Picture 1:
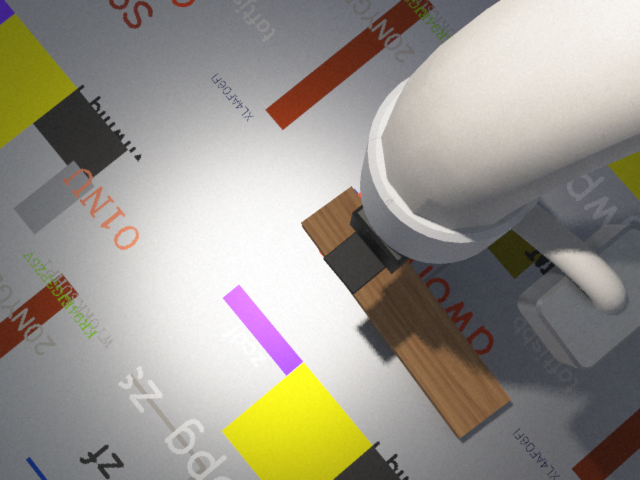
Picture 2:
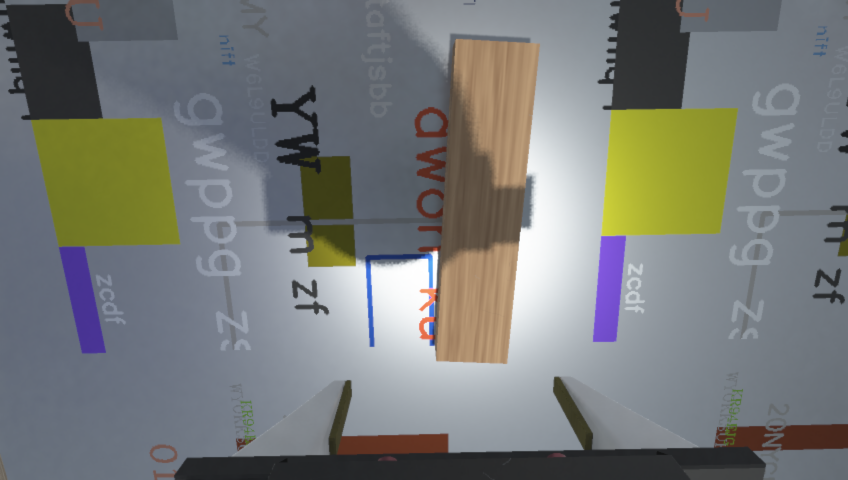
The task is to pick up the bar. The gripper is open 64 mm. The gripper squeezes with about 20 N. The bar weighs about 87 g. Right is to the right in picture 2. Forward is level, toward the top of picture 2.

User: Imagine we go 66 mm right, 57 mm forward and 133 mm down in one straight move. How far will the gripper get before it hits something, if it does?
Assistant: About 133 mm
